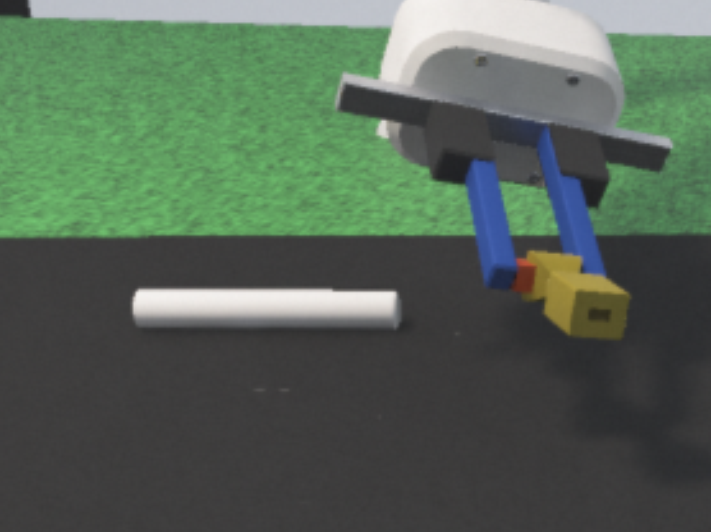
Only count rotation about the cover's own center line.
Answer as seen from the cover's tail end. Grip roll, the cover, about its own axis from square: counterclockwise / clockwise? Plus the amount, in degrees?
clockwise, 3 degrees
